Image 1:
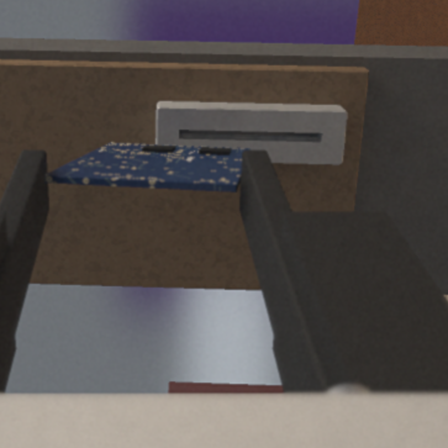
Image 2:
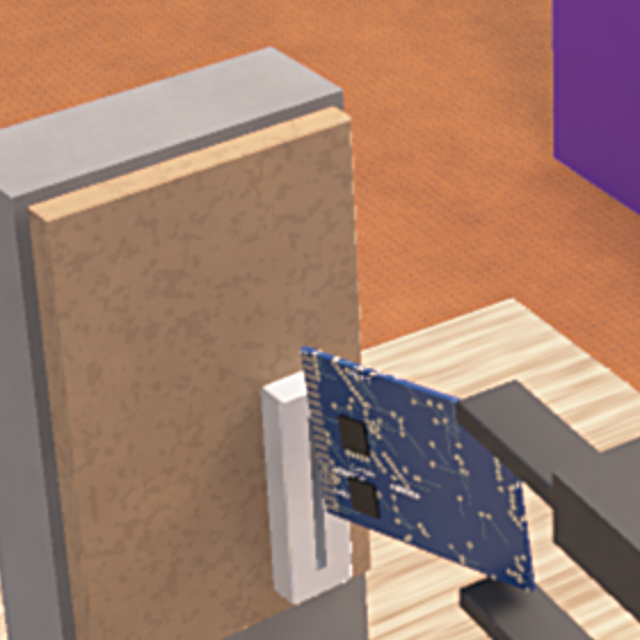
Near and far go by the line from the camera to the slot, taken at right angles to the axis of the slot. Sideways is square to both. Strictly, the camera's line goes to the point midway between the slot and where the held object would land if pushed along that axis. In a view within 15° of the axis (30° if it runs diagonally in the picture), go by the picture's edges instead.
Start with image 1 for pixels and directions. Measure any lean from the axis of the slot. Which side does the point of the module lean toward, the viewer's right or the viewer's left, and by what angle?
The viewer's right, 6°

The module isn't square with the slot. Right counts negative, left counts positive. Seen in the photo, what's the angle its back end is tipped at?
6°

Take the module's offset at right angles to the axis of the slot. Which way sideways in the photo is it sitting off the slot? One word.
left

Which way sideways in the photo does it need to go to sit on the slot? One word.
right

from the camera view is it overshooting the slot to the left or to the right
to the left

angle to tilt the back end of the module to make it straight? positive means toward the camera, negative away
-10°
